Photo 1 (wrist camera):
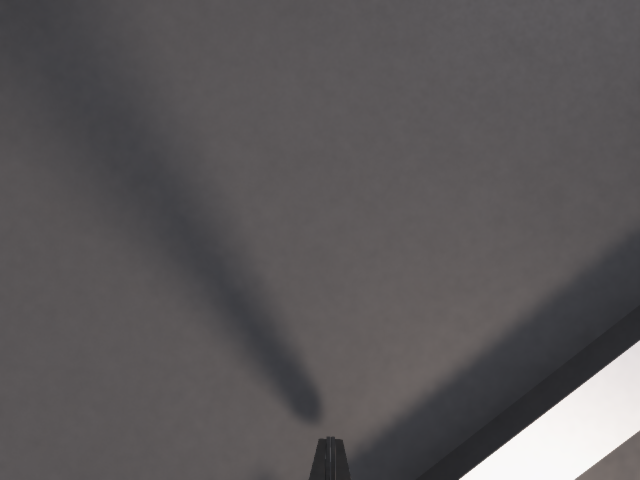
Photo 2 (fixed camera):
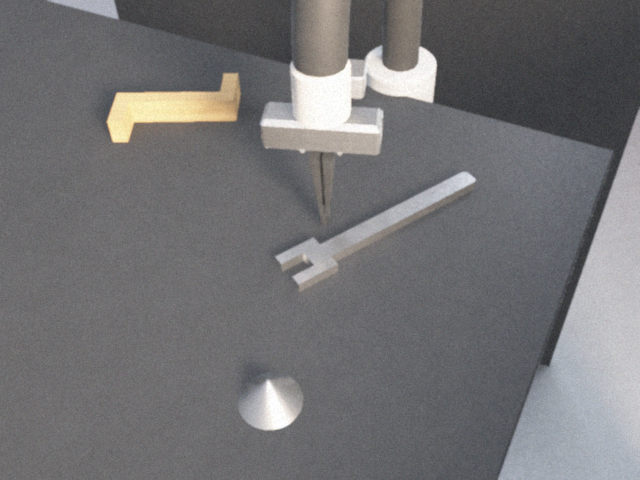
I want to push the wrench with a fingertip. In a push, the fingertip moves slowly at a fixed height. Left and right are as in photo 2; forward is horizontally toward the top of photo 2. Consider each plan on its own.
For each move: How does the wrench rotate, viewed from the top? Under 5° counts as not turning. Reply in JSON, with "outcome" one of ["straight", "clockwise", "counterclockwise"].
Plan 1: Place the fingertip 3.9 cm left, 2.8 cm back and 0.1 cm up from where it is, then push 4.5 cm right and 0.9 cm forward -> {"outcome": "straight"}
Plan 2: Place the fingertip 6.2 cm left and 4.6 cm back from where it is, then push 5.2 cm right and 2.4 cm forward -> {"outcome": "straight"}
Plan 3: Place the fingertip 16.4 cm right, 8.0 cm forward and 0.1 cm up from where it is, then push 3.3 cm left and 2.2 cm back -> {"outcome": "straight"}
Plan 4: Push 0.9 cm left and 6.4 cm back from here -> {"outcome": "counterclockwise"}
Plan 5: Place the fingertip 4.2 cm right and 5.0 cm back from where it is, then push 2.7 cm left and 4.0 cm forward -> {"outcome": "clockwise"}
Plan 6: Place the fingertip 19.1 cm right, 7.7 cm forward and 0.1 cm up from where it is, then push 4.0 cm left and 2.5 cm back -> {"outcome": "straight"}
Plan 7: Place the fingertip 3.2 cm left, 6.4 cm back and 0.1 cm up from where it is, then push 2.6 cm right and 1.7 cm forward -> {"outcome": "straight"}
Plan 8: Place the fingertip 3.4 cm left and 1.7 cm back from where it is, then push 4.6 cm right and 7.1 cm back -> {"outcome": "counterclockwise"}
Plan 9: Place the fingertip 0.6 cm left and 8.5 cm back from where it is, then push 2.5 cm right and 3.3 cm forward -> {"outcome": "straight"}
